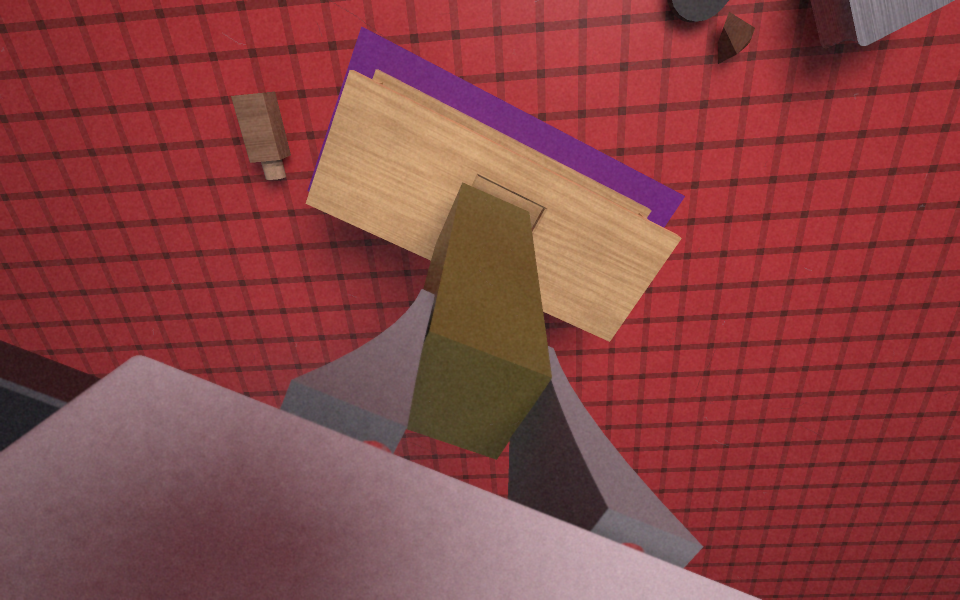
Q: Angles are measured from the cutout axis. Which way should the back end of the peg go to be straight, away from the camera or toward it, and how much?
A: Toward the camera, 5 degrees.
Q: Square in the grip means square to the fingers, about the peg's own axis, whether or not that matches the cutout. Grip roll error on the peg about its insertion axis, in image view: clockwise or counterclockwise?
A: counterclockwise
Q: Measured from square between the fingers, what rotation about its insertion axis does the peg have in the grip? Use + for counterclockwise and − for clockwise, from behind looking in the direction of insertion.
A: 2°
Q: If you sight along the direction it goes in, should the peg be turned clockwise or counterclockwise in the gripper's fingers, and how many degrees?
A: Clockwise, 2 degrees
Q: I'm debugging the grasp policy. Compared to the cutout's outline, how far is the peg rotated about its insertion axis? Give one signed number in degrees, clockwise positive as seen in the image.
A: -2°
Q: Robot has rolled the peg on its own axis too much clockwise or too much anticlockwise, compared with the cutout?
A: anticlockwise
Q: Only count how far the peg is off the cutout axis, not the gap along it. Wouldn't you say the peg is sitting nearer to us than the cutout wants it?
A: Yes
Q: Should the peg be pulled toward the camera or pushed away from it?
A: pushed
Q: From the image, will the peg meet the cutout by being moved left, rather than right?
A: No
